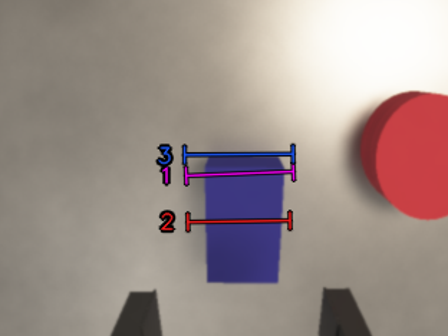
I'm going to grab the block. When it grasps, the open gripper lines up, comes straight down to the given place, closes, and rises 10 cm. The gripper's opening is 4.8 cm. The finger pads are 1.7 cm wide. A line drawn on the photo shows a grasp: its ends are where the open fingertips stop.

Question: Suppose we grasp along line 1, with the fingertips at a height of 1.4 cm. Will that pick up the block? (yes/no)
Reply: yes
